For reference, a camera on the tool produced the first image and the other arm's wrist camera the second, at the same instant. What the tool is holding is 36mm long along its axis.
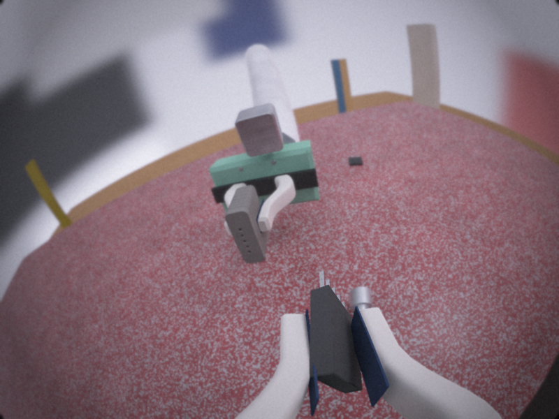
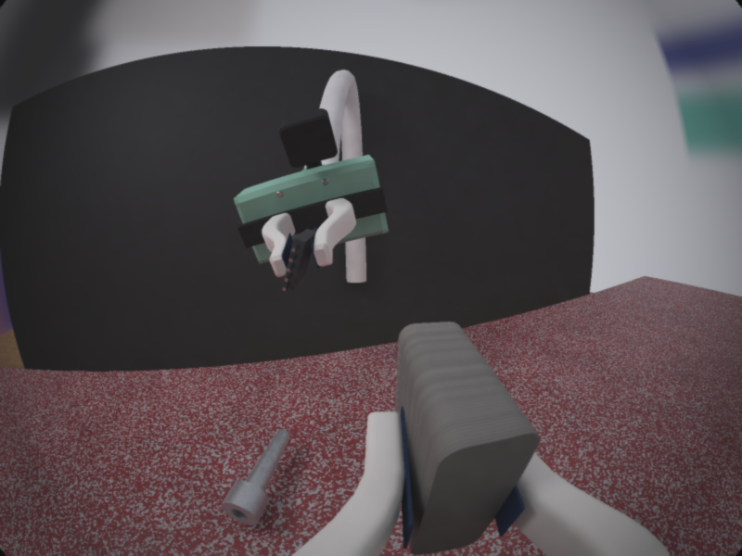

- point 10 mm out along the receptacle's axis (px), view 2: (420, 377)
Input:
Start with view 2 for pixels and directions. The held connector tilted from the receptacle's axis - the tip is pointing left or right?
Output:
left
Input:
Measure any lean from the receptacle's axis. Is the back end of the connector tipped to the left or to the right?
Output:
right
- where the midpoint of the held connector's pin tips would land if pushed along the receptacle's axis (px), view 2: (236, 337)
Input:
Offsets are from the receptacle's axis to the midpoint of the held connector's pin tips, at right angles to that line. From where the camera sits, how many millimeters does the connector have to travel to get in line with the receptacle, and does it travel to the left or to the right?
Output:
53.0 mm, to the right
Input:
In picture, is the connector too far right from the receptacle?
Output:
No
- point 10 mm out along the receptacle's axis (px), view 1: (242, 251)
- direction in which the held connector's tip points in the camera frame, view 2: [-0.02, 0.33, -0.94]
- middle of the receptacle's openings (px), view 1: (245, 241)
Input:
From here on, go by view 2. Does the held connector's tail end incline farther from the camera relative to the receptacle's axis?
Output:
no
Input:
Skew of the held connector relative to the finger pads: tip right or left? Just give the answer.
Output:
left
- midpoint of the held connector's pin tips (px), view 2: (288, 270)
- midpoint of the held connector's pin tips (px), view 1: (333, 288)
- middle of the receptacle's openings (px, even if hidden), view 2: (427, 397)
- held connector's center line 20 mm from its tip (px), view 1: (337, 336)
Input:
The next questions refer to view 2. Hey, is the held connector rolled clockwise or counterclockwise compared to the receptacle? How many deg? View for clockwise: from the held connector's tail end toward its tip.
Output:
19° counterclockwise
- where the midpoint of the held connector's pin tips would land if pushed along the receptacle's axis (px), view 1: (313, 201)
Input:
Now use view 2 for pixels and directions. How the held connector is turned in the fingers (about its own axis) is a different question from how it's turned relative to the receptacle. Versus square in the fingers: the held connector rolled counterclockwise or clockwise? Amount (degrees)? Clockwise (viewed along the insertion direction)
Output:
31° counterclockwise
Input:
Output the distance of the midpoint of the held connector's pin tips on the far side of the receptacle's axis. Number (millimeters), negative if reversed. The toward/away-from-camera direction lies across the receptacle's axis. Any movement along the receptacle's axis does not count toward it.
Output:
-13.7
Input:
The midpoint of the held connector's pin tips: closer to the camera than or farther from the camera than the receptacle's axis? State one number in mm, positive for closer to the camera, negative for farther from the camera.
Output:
13.7
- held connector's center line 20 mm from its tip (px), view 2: (299, 258)
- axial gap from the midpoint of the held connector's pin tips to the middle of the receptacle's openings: 65.7 mm
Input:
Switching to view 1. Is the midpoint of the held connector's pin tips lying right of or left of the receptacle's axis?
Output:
right
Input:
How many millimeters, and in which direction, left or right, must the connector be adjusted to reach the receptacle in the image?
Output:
43.3 mm, left
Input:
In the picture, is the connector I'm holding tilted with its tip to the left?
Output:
No
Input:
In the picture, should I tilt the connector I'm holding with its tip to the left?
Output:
Yes
